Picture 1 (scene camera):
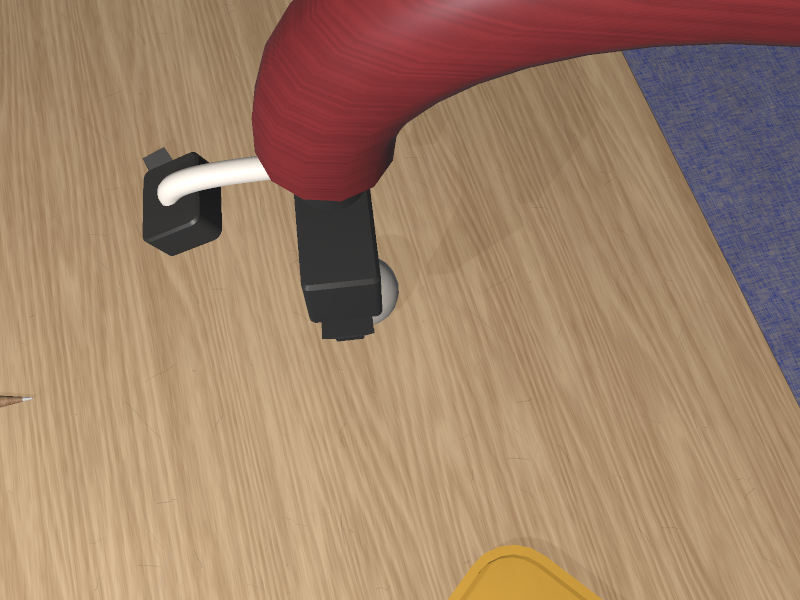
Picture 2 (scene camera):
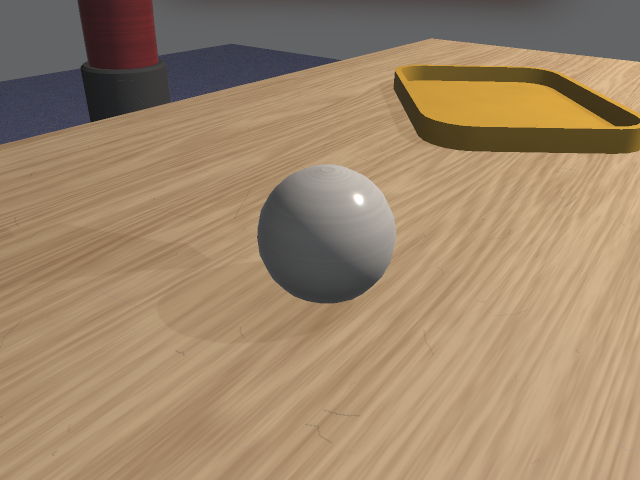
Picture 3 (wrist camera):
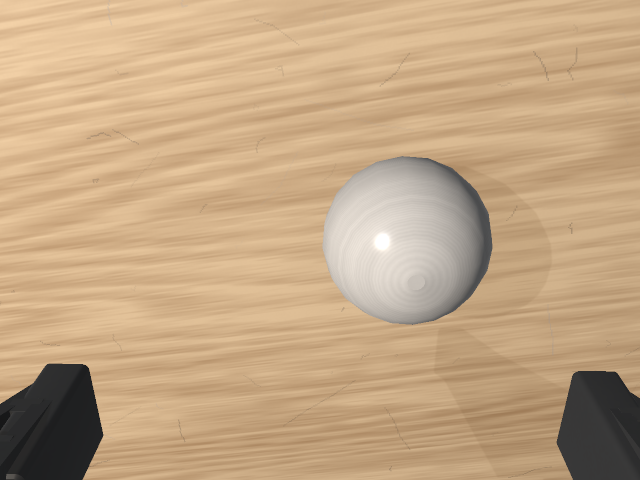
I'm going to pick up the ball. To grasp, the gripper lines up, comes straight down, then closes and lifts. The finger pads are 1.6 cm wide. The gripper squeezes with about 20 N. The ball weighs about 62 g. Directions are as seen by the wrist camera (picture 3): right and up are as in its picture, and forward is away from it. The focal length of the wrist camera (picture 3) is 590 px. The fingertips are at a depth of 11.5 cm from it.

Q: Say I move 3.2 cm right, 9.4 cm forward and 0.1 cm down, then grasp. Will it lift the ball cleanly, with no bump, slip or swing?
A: No

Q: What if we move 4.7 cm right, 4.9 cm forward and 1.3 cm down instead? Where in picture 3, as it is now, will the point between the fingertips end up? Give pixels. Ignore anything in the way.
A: [495, 402]

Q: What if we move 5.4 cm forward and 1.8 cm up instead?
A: [325, 288]

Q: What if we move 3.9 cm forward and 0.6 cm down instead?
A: [326, 386]

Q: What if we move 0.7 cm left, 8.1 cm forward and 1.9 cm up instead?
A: [304, 278]
